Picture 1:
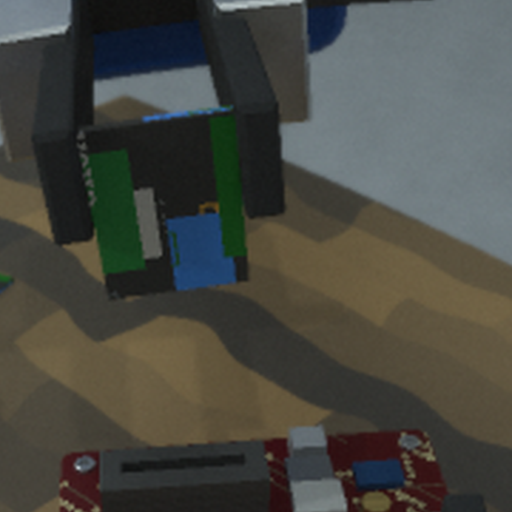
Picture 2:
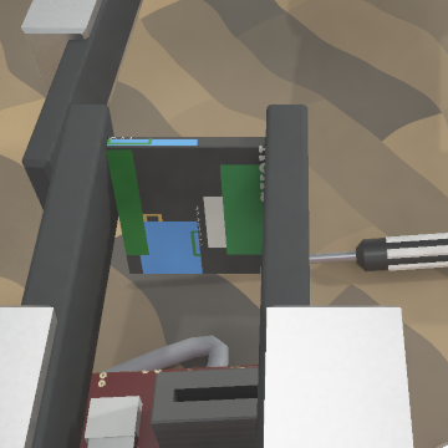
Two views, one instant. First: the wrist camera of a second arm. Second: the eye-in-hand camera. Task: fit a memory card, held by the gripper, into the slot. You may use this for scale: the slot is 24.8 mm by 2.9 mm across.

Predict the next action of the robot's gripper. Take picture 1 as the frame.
Tilt the memory card's upper end 5° to the right, pivoting on its bottom. Then push it straight in.
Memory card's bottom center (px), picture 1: [178, 287]
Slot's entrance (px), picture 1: [183, 463]
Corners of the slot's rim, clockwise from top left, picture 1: [120, 462], [244, 454], [246, 464], [120, 473]
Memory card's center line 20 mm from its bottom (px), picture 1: [164, 185]
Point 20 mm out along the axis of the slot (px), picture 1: [181, 385]
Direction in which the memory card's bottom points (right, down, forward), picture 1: [0.08, 0.69, 0.71]
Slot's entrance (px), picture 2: [234, 392]
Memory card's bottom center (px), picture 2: [200, 269]
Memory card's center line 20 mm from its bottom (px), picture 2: [191, 193]
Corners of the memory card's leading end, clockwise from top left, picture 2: [131, 264], [270, 264], [269, 274], [129, 274]
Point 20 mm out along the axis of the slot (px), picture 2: [219, 338]
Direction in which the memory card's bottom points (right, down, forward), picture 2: [0.00, 0.73, 0.68]
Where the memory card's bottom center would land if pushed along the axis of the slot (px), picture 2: [234, 392]
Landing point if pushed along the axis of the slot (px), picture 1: [183, 463]
